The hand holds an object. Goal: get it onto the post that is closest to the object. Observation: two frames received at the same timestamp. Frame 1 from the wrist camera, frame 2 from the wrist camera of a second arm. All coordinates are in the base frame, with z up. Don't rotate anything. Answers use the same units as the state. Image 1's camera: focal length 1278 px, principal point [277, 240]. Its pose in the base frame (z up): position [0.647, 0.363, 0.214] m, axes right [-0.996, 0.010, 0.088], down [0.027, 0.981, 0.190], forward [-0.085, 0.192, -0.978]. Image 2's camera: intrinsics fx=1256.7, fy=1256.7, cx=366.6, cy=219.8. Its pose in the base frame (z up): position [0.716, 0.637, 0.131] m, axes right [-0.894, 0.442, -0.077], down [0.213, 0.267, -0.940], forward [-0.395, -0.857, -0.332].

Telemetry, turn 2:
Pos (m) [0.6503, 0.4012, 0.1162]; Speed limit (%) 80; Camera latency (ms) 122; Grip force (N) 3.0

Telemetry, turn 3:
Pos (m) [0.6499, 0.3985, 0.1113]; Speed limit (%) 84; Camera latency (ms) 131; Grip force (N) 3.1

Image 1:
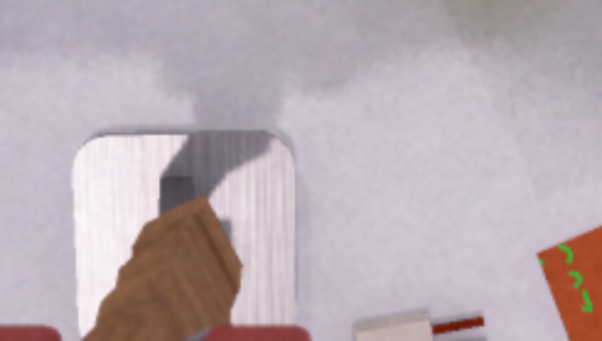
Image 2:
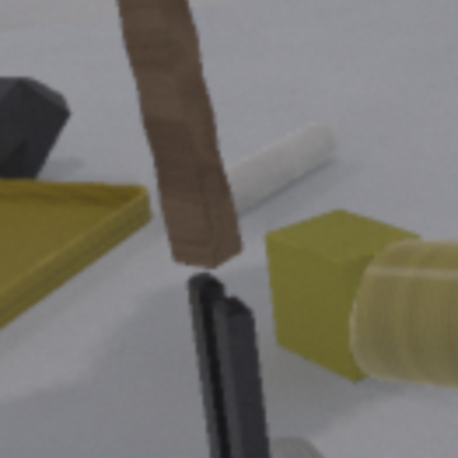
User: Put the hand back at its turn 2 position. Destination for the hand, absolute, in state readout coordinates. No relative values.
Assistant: [0.6503, 0.4012, 0.1162]
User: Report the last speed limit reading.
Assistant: 84%
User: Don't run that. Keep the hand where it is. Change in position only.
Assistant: [0.0000, 0.0000, 0.0000]
